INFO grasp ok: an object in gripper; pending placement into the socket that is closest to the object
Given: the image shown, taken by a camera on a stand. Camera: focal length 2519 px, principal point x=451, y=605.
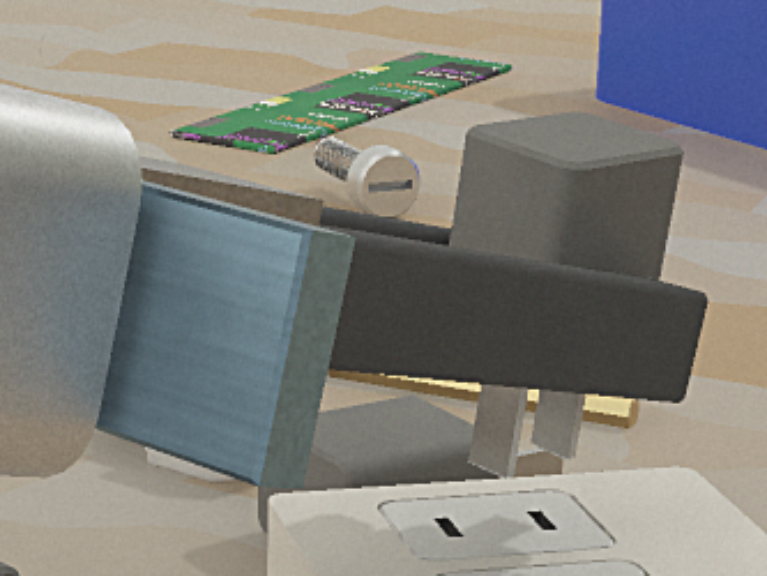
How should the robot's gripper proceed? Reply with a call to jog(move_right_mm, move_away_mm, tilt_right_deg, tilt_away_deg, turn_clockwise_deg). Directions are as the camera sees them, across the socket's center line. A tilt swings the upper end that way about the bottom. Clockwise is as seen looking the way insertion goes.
jog(-3.0, -1.3, -6, 1, 33)
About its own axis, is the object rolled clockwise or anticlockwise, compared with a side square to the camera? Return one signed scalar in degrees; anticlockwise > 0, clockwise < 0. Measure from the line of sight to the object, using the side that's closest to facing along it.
-36
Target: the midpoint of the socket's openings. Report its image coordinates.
x=495, y=523
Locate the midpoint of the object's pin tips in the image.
x=522, y=461
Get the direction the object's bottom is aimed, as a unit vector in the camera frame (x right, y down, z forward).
[-0.15, 0.90, 0.41]
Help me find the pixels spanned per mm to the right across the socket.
7.8
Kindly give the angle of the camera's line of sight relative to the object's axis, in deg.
70°
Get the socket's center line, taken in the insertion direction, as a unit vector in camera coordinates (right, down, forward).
[-0.04, 0.92, 0.39]
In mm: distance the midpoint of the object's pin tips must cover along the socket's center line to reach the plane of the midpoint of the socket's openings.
8.2 mm
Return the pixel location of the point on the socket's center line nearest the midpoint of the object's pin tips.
x=498, y=463
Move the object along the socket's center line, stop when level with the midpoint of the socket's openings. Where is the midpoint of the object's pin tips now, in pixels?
x=518, y=521
